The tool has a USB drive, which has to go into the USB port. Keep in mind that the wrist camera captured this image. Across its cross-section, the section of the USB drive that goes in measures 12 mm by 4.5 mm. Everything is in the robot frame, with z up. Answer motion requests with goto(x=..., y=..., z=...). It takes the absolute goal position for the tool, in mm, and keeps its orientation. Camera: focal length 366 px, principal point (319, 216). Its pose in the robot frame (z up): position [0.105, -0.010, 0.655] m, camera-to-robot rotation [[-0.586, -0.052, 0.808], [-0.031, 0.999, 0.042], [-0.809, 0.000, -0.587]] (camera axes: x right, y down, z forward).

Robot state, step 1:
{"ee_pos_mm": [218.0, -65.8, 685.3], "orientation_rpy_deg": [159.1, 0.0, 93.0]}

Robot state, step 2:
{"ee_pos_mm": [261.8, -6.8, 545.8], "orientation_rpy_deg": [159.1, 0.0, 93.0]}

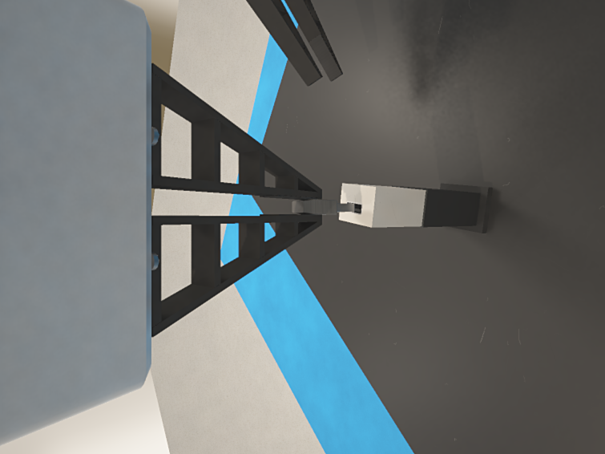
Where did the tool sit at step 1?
[218.0, -65.8, 685.3]

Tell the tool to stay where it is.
goto(x=261.8, y=-6.8, z=545.8)
